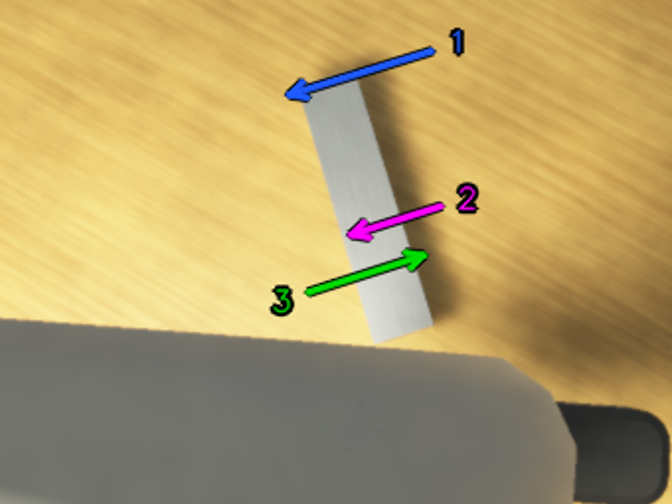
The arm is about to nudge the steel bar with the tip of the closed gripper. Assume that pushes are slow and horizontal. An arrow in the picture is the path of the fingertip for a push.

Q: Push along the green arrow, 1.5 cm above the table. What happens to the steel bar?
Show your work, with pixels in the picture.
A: The push goes from (308, 292) to (423, 255).
In the picture, it goes mostly right.
The center of mass is at (366, 207).
The push's line passes below the center of mass.
Pushing right, below the center of mass, turns it counterclockwise.
Answer: It slides, and turns counterclockwise by about 35° (seen from above).
